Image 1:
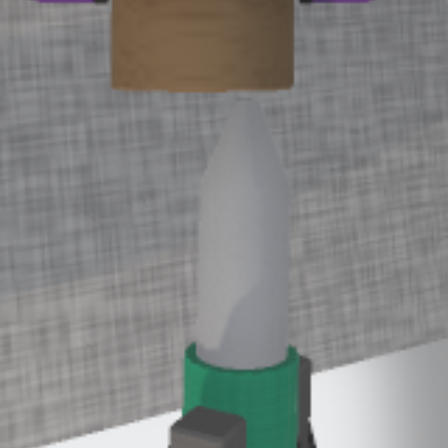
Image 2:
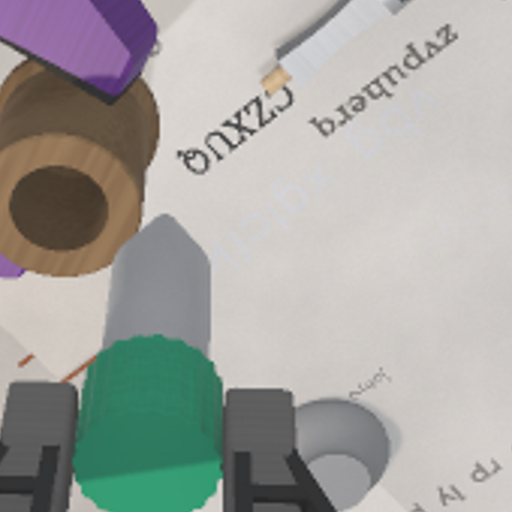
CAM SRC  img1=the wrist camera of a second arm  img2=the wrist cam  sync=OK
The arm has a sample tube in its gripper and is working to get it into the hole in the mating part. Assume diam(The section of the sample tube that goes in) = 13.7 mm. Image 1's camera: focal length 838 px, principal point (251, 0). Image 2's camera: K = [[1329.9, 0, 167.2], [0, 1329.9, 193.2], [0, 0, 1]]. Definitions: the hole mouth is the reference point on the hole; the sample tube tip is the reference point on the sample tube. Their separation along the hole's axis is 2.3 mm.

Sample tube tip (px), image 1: (247, 100)
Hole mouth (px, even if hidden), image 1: (202, 88)
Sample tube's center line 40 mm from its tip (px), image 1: (241, 371)
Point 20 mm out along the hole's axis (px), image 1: (202, 239)
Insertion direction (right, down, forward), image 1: [0.00, -1.00, 0.07]
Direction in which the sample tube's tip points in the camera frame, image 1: [0.02, -1.00, 0.07]
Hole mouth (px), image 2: (58, 209)
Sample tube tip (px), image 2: (165, 223)
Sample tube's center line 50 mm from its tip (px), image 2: (147, 463)
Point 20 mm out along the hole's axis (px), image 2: (43, 285)
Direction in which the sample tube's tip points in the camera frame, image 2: [0.04, -0.52, 0.85]
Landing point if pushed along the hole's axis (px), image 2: (165, 215)
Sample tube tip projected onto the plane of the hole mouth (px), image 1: (247, 85)
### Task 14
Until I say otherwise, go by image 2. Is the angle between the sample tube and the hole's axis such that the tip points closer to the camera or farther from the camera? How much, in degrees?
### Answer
Closer, 1.4°
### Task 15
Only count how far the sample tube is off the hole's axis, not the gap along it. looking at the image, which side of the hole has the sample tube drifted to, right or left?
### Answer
right
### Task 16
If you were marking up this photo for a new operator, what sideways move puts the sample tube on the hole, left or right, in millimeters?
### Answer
Left, 15.6 mm
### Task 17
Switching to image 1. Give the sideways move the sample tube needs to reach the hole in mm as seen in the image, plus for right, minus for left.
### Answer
-6.5 mm
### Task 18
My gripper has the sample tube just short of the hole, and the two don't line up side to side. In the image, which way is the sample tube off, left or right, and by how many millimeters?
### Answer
Right, 6.5 mm
